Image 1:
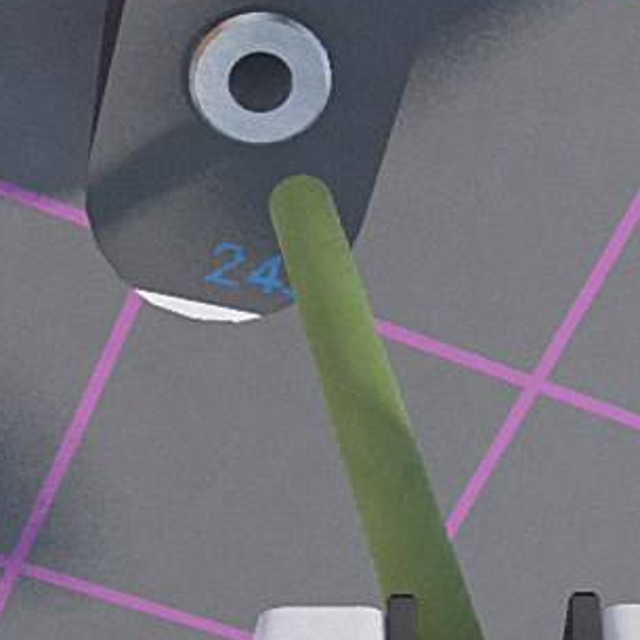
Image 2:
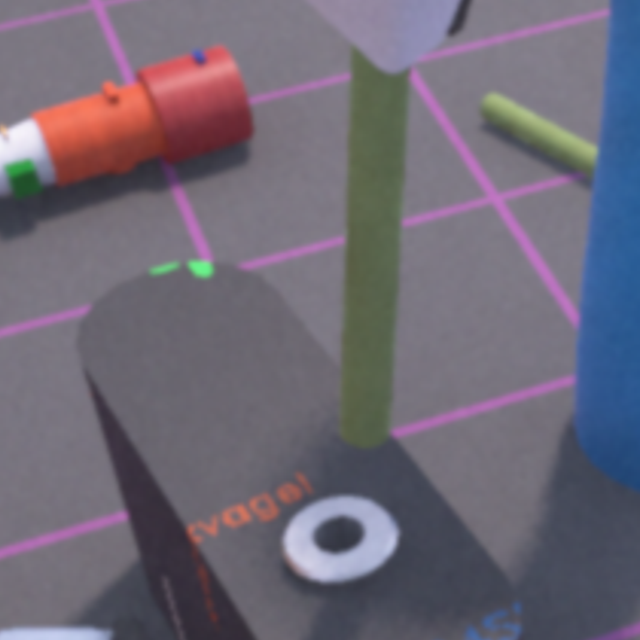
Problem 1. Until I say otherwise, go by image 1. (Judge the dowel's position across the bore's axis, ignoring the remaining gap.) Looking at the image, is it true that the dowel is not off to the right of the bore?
No

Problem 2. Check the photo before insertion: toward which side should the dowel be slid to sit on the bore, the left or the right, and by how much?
The left, 2 mm

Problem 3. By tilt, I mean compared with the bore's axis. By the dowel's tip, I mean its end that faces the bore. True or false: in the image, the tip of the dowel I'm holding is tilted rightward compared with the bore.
False

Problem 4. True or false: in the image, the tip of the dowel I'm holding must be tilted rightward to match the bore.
True

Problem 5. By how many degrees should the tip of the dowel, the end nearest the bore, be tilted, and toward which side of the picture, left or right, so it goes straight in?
6° to the right

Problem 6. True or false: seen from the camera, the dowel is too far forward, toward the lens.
False

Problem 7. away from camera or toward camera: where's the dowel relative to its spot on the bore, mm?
away from camera, 3 mm

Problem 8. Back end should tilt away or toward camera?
toward

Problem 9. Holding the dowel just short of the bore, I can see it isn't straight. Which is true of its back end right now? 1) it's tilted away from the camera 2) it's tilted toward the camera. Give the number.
1

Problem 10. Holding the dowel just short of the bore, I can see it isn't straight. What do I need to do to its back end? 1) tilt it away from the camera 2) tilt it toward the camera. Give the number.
2
